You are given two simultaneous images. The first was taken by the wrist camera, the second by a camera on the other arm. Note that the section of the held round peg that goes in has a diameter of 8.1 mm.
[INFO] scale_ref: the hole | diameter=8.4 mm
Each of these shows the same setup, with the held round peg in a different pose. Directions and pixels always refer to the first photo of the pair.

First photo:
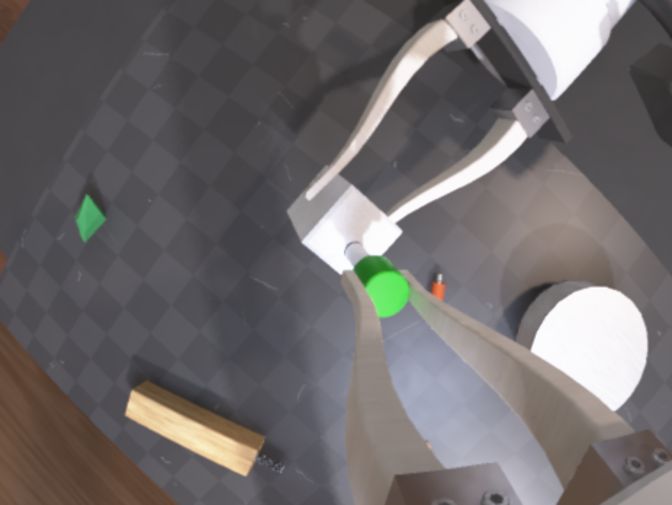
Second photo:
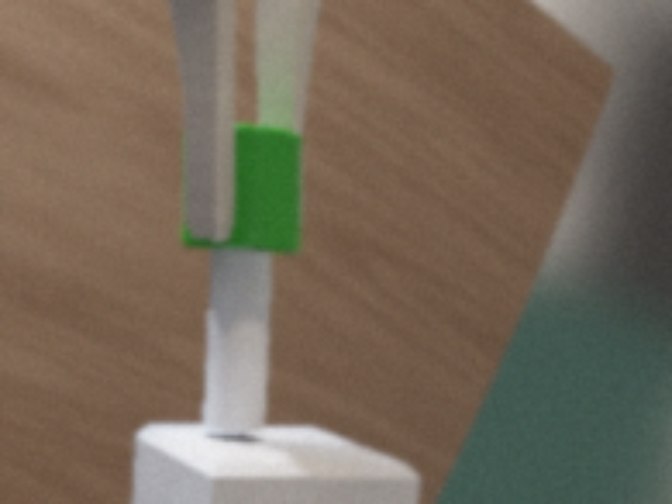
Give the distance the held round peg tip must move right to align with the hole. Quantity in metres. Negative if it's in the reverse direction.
0.0000

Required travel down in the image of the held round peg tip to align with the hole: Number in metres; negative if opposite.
0.0000

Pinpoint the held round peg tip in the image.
[355, 252]

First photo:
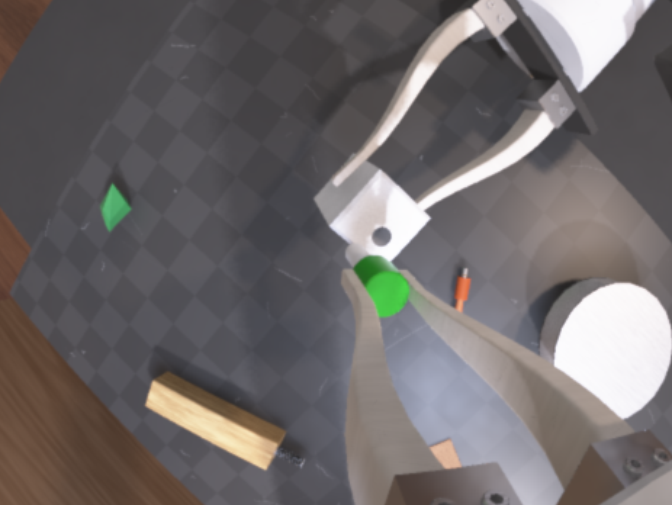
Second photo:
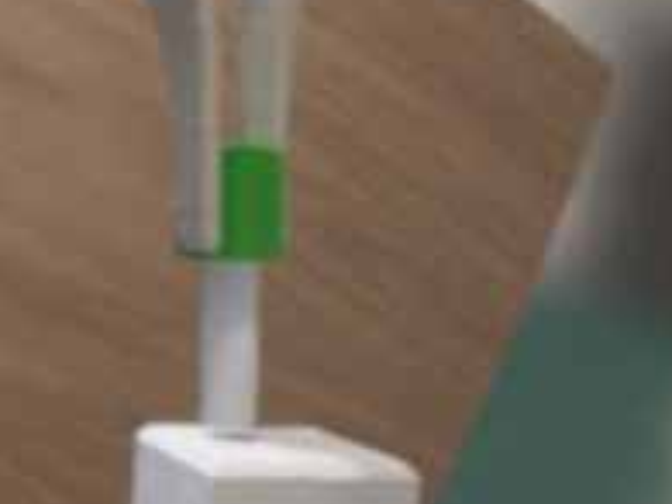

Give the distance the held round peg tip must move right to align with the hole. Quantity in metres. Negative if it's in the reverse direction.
0.0104

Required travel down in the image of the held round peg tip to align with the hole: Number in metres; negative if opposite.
-0.0067

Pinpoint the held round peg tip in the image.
[355, 252]

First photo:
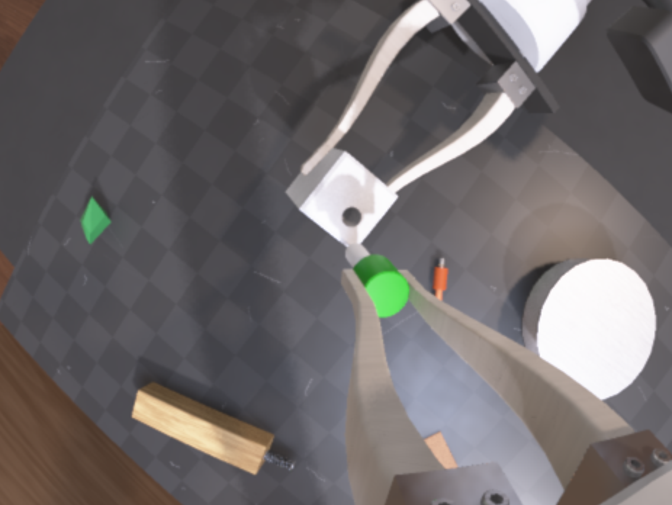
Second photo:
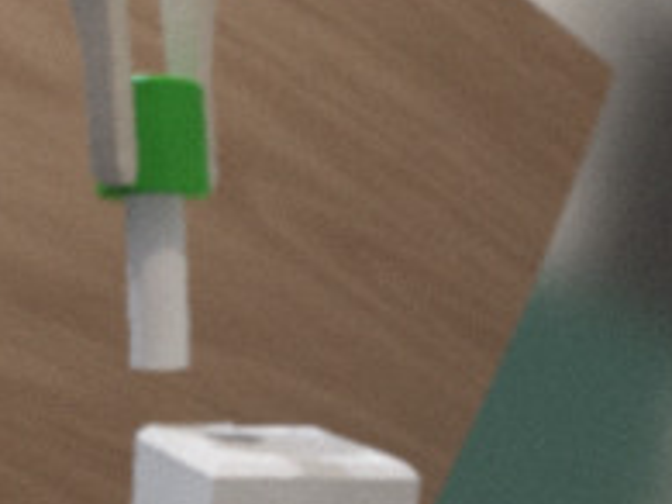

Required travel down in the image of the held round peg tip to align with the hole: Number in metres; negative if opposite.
-0.0125

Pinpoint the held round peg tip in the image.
[355, 252]

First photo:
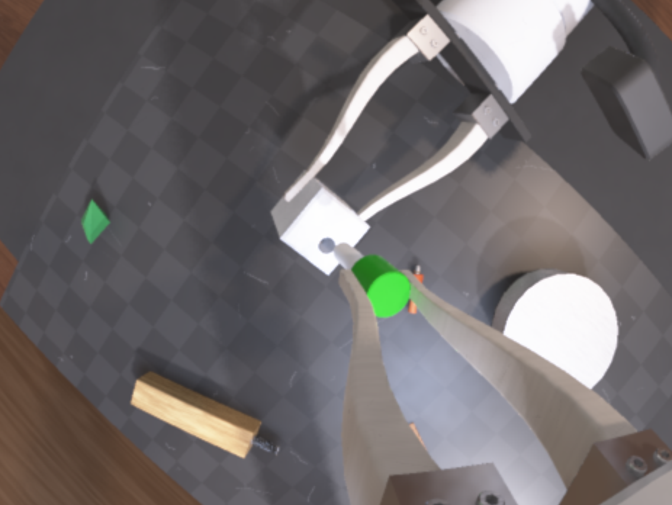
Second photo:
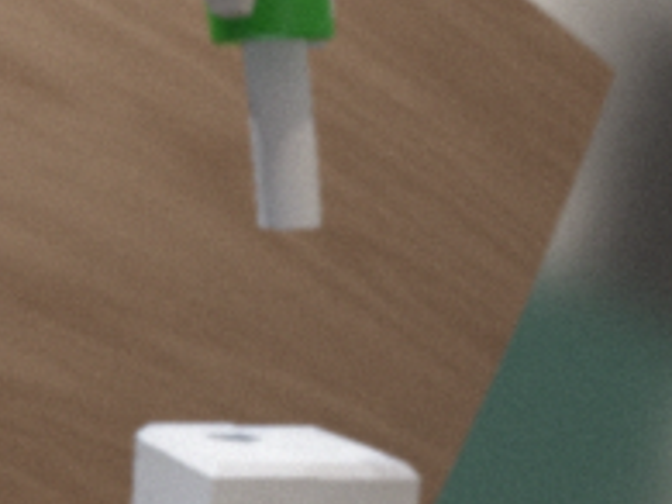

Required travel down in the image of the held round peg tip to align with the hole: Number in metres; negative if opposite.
0.0073

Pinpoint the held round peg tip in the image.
[342, 251]
